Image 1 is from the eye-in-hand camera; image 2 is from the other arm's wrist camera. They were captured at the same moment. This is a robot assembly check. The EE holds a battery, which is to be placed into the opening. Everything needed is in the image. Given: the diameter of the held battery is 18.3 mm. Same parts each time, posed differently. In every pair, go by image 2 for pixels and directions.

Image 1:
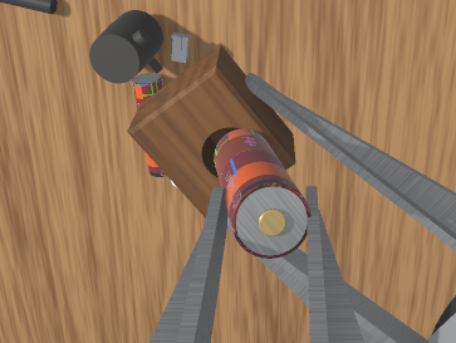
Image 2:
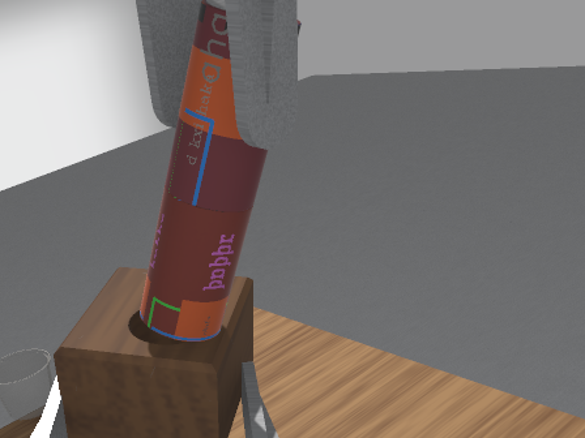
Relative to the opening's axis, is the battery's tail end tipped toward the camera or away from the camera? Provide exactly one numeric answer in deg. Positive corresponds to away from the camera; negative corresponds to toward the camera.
0

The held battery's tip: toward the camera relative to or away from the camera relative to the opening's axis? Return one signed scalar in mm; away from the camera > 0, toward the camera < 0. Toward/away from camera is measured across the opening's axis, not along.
-3

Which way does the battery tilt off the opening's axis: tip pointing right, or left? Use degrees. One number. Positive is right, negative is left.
-14

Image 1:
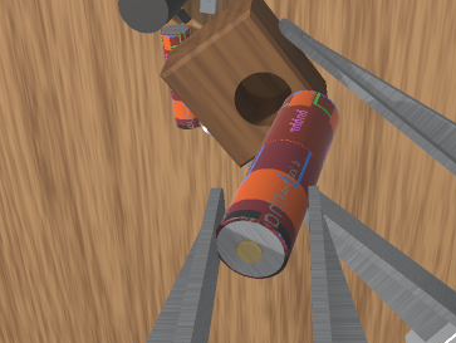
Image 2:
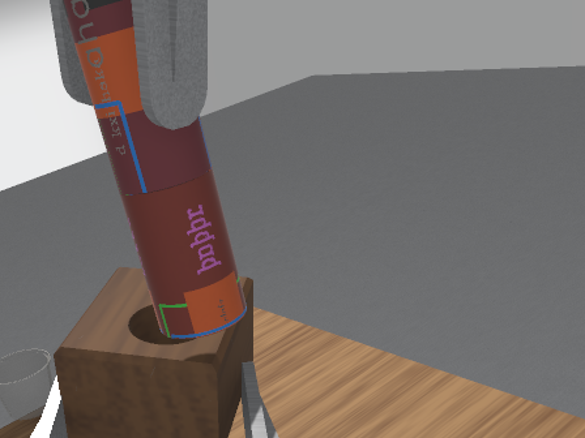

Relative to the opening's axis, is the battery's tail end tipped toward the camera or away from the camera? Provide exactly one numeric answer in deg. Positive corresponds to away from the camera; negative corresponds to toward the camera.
8

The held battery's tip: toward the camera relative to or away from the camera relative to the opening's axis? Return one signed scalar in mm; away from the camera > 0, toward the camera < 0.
-13

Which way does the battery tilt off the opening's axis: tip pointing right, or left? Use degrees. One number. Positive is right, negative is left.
12
